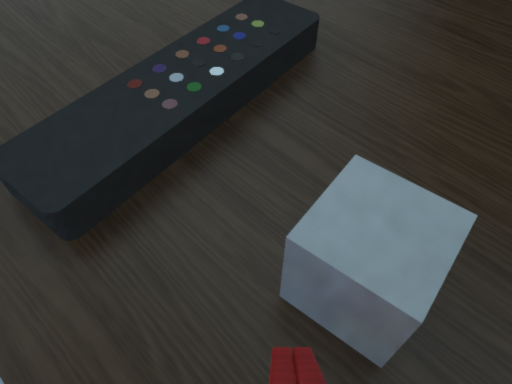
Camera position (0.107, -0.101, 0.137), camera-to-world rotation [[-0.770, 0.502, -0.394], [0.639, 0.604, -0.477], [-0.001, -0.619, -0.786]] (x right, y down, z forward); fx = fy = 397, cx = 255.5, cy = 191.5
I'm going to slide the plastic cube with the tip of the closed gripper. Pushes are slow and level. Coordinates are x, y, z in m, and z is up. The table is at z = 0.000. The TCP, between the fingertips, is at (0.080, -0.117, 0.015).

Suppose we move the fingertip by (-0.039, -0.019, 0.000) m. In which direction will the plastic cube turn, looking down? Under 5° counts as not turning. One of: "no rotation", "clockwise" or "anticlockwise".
clockwise

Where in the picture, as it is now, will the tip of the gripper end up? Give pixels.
(336, 254)

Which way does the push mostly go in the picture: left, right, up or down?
up

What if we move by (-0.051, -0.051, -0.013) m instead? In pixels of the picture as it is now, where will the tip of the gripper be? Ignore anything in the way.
(295, 200)

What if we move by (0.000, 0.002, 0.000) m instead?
(296, 380)
